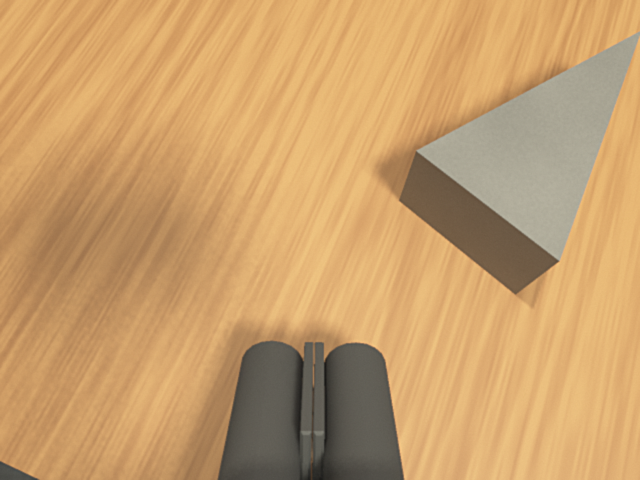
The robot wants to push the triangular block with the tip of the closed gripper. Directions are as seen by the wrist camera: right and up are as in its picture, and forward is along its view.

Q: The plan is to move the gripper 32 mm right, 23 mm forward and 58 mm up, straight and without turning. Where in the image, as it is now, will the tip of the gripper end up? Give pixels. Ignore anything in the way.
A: [441, 124]

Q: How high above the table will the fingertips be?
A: 17 mm

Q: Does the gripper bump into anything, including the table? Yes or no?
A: Yes

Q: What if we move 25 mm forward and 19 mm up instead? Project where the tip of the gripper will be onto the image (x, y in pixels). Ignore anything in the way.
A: [314, 273]

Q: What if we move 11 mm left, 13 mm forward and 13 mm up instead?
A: [267, 305]

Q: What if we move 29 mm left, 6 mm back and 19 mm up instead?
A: [170, 286]
